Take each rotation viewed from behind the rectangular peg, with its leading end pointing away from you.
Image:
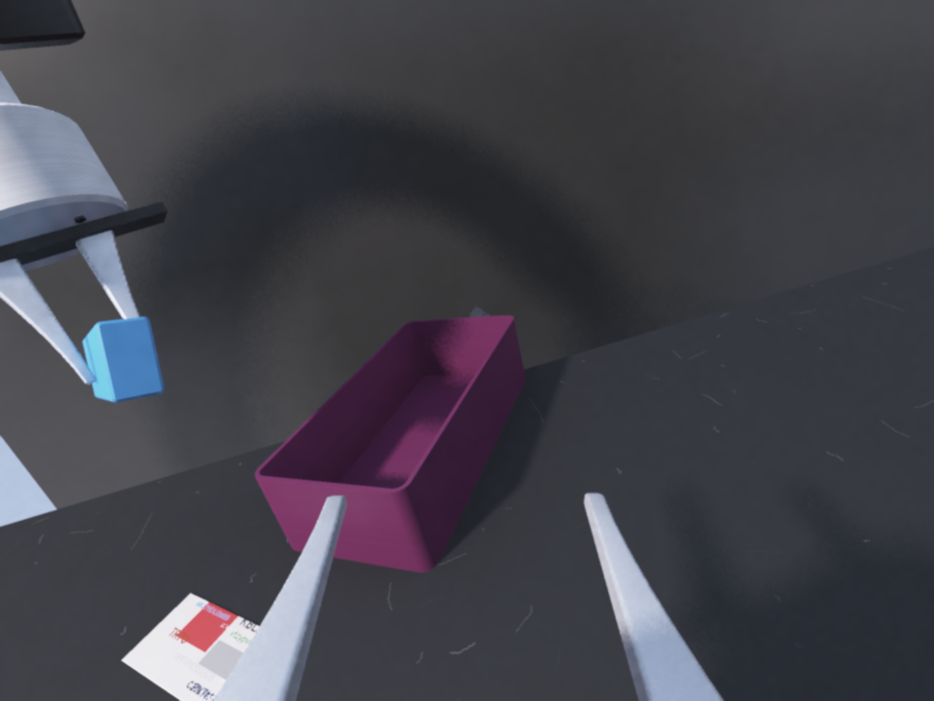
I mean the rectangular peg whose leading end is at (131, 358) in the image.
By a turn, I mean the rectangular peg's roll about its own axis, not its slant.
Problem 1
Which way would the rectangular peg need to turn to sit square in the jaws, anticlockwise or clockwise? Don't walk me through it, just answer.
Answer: Clockwise
